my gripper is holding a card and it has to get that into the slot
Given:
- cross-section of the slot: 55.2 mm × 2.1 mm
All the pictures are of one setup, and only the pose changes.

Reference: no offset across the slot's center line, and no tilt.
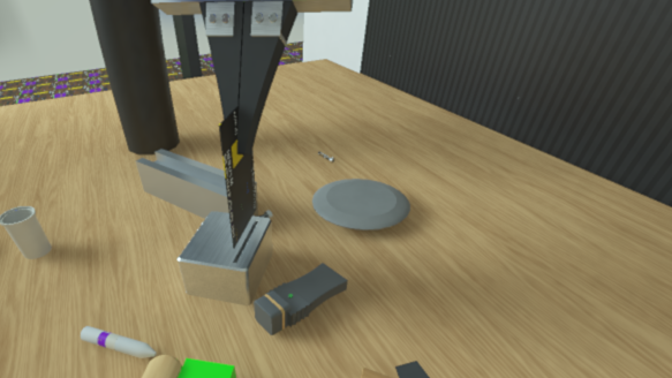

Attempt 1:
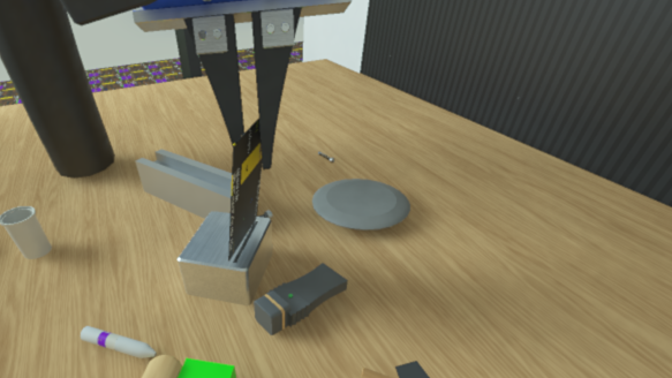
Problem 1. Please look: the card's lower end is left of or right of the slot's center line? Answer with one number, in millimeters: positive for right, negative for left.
-2.6
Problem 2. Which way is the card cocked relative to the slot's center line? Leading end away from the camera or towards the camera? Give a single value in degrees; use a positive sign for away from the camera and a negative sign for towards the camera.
4.9
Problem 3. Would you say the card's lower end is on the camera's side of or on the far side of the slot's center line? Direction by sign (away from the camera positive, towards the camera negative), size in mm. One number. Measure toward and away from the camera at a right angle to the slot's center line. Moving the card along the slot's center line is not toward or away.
-7.2
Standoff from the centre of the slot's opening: 7.0 mm

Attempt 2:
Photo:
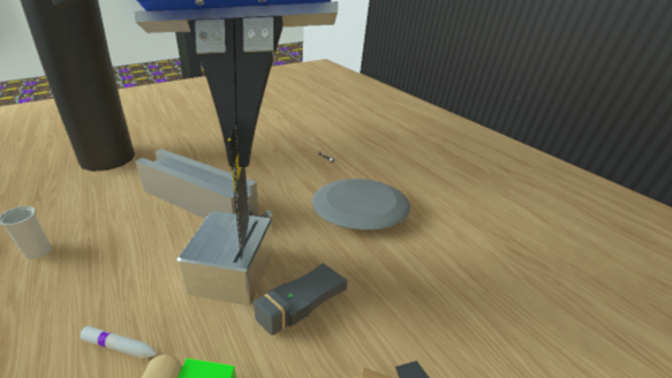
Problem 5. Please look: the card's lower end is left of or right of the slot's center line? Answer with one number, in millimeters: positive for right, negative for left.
-0.9
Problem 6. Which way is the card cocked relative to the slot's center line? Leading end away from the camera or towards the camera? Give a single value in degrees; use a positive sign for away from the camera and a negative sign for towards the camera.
0.0
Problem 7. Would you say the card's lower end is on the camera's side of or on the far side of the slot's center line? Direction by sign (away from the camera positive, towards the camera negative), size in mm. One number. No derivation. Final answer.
-2.4
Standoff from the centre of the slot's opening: 4.3 mm

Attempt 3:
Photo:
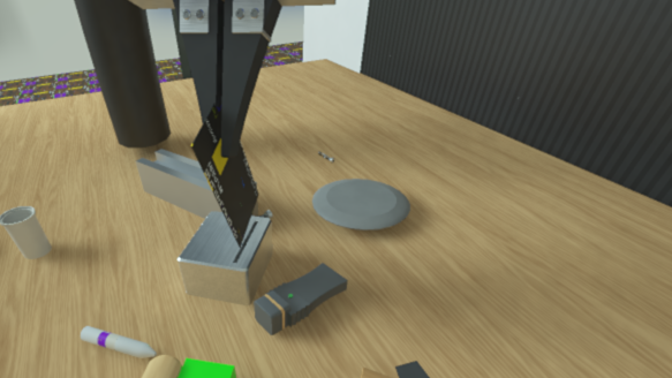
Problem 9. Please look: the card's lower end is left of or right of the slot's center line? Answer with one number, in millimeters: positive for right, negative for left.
3.5
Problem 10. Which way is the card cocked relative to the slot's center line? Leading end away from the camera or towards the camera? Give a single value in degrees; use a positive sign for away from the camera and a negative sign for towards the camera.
10.9
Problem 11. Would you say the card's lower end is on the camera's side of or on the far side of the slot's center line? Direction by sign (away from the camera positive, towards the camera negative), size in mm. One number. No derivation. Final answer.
2.0
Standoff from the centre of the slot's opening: 17.0 mm

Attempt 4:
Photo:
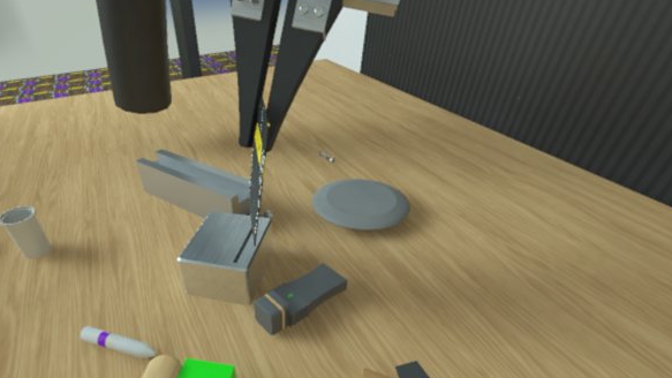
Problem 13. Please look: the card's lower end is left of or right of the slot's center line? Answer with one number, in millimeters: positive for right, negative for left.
4.8
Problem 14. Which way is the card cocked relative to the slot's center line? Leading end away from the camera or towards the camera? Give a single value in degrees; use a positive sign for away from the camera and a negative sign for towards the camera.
6.5
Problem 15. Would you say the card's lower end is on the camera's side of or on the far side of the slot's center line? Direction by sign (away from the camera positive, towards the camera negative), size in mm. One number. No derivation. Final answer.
-2.7
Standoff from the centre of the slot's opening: 18.7 mm

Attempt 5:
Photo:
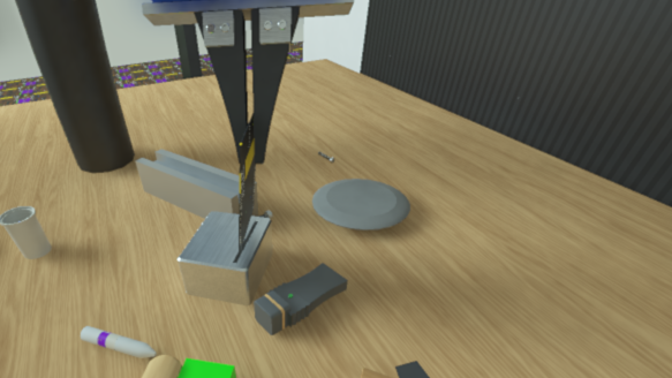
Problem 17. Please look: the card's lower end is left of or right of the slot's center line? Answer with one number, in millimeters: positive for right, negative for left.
0.4
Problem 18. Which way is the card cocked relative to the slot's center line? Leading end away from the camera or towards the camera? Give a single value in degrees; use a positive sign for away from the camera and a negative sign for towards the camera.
8.0
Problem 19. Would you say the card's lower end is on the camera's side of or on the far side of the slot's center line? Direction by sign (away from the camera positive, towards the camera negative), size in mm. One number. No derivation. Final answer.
0.2
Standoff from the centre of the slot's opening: 9.0 mm

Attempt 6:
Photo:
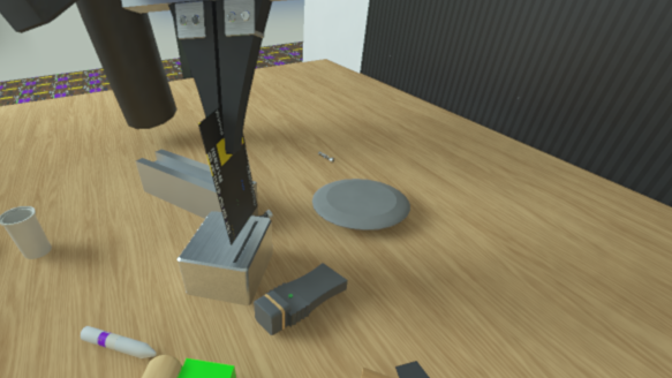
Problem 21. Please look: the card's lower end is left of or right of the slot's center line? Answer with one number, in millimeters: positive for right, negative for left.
-0.3
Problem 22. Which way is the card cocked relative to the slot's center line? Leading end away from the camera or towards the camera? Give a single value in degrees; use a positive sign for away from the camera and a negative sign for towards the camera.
-2.6
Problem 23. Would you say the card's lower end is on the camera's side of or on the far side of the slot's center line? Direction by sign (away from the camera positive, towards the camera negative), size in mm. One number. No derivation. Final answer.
5.4
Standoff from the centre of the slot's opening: 10.5 mm

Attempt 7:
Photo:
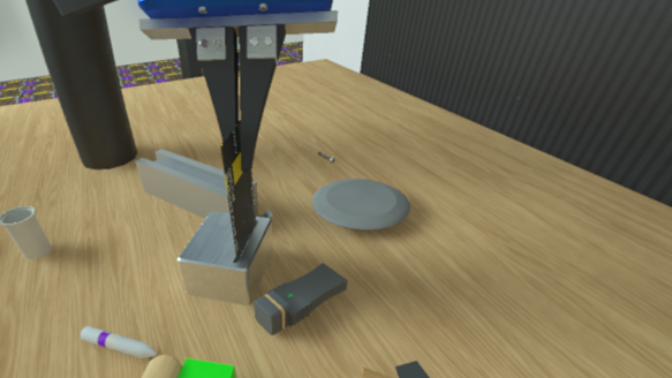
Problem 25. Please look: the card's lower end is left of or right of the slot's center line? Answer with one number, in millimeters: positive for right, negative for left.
0.3
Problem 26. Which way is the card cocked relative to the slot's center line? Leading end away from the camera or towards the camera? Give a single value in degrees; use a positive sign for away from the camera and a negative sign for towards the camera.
-0.6
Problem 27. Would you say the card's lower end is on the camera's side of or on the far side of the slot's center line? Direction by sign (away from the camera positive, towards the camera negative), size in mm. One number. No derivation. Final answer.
-0.5
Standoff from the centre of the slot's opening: 0.2 mm
